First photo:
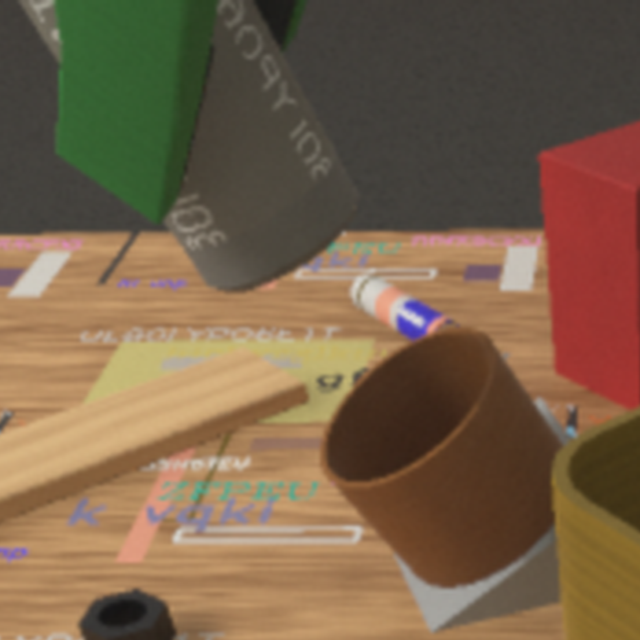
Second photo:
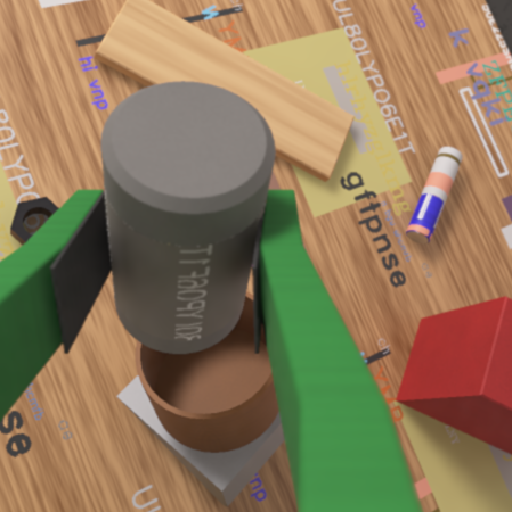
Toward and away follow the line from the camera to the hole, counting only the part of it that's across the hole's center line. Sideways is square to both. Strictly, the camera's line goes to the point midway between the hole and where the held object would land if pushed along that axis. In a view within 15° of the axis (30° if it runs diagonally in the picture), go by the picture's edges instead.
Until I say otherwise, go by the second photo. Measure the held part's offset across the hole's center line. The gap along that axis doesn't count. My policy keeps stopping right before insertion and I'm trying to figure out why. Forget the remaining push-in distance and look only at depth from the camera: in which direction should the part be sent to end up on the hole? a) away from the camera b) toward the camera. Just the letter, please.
a
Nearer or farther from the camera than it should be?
nearer
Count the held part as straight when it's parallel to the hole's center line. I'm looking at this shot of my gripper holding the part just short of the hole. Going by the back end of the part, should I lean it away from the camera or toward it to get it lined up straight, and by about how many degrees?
Away from the camera, 3°
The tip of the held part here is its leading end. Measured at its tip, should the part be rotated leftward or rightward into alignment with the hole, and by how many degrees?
Rightward, 9°
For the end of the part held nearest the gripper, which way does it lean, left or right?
right
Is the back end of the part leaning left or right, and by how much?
Right, 9°
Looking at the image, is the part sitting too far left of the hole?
Yes
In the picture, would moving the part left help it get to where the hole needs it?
No
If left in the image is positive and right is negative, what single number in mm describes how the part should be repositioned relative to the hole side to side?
-4 mm
